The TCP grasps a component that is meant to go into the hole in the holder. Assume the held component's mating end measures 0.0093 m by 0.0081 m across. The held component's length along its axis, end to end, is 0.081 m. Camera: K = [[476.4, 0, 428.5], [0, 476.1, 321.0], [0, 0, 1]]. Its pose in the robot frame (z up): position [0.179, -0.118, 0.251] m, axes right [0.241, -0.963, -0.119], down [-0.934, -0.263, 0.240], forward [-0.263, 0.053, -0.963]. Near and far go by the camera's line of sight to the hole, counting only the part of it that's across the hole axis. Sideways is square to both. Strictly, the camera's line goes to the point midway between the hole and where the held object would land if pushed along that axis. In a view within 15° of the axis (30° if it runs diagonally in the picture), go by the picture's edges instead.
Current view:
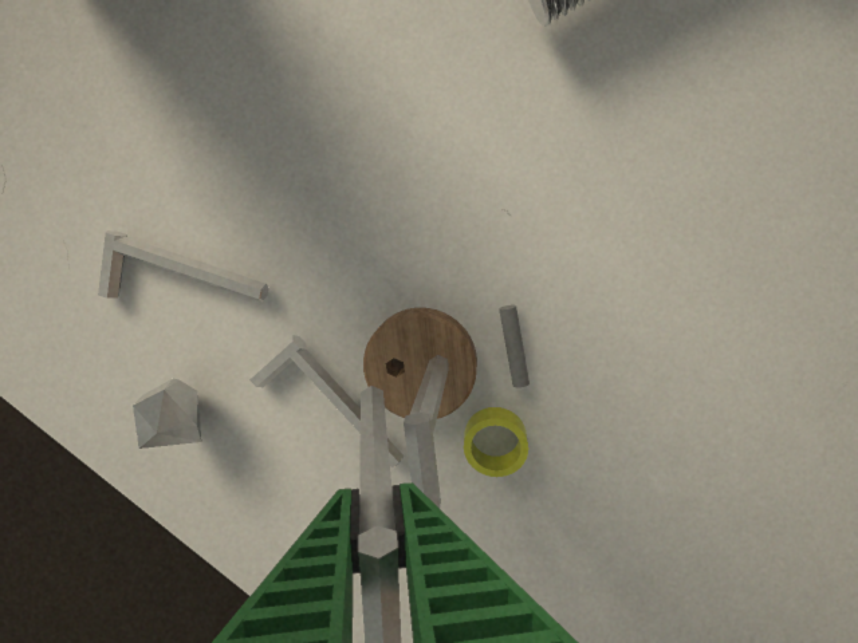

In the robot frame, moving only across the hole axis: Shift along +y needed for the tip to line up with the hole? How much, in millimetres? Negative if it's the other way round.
-1
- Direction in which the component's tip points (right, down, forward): [-0.13, -0.31, 0.94]
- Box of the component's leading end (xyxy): [362, 386, 381, 405]
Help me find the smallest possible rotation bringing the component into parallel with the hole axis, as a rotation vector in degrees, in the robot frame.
[-15, 1, 0]
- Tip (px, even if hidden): (372, 396)
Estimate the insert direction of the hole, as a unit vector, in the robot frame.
[0.00, 0.00, -1.00]
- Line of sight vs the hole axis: 22 deg
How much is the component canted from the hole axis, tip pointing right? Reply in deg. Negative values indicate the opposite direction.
-15
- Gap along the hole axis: 43 mm
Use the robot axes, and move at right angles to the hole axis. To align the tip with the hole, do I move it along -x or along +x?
-x
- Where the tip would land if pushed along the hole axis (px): (394, 359)
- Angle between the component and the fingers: 0 deg
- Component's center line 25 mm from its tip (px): (373, 432)
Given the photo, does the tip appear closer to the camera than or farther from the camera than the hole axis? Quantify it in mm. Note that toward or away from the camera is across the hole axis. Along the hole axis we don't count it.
3 mm closer
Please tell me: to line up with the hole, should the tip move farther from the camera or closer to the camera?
Farther
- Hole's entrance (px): (395, 367)
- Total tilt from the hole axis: 15 deg
